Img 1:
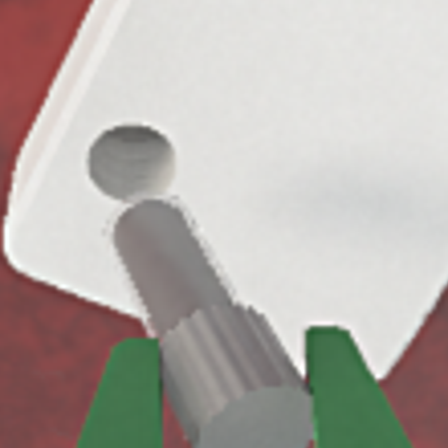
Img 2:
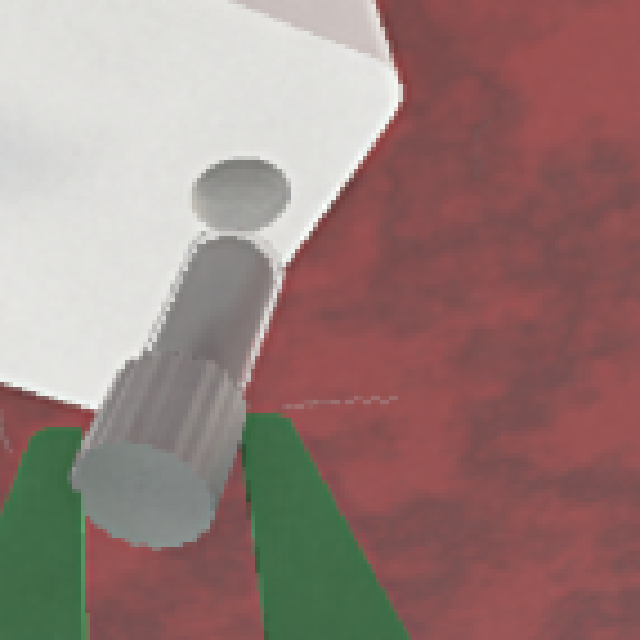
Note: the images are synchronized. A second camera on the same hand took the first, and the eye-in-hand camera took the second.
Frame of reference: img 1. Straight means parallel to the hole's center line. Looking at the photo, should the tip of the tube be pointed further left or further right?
It should be pointed further right.
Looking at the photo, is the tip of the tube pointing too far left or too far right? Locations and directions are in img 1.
It's pointing too far left.
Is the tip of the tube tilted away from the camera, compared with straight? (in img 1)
No
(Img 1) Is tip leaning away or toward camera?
toward
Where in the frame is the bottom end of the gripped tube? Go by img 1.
(144, 224)
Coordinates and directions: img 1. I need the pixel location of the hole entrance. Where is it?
(132, 164)
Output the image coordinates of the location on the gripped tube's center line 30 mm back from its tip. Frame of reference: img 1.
(228, 379)
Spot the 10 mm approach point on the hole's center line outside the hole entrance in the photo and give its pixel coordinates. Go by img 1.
(130, 202)
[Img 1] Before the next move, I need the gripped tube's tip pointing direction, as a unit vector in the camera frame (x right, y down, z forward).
[-0.35, -0.38, 0.85]
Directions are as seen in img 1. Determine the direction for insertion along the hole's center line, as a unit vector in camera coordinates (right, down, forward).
[-0.04, -0.31, 0.95]
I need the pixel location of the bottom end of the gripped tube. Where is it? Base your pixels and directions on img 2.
(236, 262)
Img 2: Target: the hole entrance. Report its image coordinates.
(240, 196)
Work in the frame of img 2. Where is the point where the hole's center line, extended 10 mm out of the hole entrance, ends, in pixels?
(248, 251)
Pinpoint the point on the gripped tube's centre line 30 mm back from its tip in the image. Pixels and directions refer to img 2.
(166, 434)
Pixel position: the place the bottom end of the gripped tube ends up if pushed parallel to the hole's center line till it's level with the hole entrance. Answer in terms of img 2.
(226, 188)
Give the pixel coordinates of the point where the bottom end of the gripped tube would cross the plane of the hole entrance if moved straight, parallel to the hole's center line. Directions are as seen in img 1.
(145, 172)
